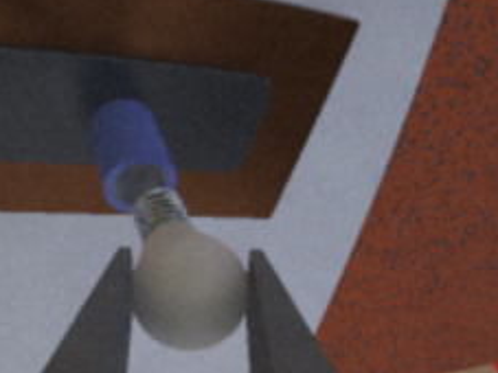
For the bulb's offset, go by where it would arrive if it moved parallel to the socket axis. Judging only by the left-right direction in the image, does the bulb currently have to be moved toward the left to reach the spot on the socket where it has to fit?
Yes
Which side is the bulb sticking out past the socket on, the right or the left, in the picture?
right
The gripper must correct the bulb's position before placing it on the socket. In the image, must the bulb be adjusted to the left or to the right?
To the left
